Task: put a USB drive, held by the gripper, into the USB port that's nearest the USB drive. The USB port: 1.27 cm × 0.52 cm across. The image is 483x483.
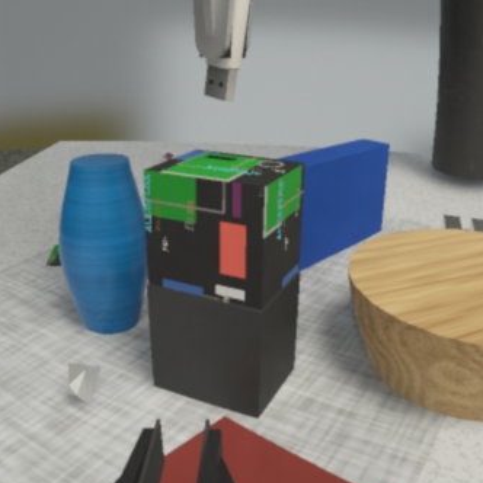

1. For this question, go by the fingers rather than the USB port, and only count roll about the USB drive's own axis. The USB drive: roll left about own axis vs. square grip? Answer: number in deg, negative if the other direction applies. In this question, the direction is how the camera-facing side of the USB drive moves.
14
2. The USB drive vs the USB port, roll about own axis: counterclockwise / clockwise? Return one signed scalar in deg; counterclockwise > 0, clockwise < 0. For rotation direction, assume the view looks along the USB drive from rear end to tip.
-19
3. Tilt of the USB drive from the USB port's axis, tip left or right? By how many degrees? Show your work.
Tip at (218, 98)
10 mm back along its center line: (221, 71)
If it were straight, that would be at (218, 71)
The difference has a component of 2.9 px right
At about 2.71 px/mm, that's 2.9 / 2.71 = 1.1 mm
Its rear end leans asin(1.1 / 10) = 6° that way, so its tip points left
So: 6 degrees left
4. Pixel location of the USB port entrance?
(221, 158)
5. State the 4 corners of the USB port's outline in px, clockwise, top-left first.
(203, 157), (210, 154), (239, 158), (233, 161)
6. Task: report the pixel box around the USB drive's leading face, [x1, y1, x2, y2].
[203, 94, 234, 101]
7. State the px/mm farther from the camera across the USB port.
0.6
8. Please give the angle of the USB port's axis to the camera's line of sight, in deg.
77
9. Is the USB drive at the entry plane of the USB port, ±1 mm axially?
No
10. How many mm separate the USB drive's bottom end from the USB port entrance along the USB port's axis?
23.8 mm
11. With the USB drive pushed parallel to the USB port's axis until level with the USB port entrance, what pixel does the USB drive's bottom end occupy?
(217, 159)
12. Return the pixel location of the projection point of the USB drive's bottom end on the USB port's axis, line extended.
(222, 97)
